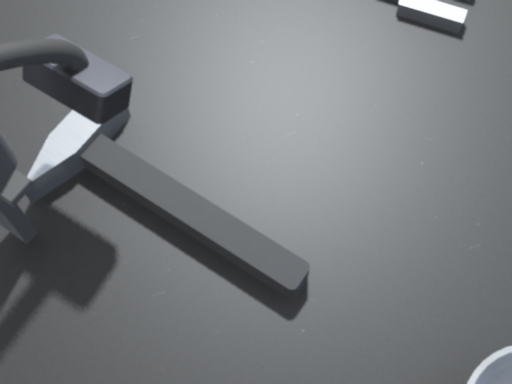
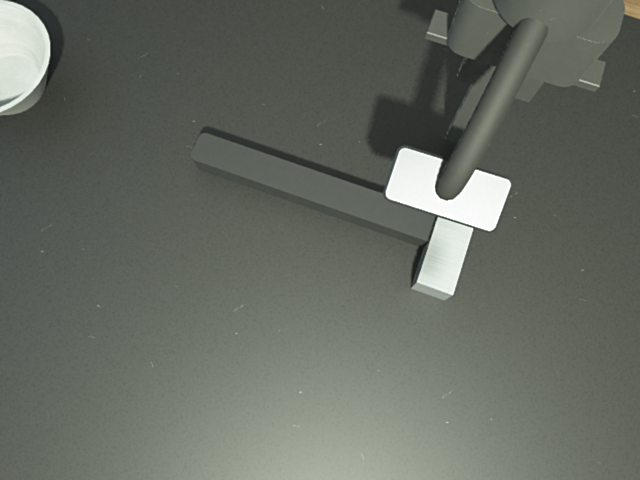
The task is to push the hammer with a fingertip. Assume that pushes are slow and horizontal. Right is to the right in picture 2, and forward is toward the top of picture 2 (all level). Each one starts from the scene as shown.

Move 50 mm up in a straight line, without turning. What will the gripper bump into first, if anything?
Nothing

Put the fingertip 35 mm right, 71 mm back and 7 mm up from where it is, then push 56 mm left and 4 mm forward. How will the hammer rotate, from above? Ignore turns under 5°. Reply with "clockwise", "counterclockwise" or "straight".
counterclockwise

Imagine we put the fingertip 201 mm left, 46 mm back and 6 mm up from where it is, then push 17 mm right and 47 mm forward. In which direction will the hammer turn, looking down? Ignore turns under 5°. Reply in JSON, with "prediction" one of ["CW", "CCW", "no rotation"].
{"prediction": "CW"}

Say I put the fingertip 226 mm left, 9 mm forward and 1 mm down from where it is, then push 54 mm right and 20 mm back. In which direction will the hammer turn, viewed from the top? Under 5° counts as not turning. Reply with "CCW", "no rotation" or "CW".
no rotation

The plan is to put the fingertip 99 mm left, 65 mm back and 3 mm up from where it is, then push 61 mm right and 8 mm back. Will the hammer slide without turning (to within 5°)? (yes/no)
no

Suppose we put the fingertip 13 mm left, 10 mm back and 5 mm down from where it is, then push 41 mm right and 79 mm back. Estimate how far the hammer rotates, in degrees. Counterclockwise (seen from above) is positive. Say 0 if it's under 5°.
-62

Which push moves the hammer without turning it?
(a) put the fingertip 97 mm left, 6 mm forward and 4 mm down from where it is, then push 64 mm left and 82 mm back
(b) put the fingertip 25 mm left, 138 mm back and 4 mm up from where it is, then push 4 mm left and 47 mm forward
(b)

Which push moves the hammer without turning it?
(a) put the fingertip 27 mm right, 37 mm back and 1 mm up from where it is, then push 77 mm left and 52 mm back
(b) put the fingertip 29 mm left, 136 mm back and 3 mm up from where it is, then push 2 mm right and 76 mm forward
(b)
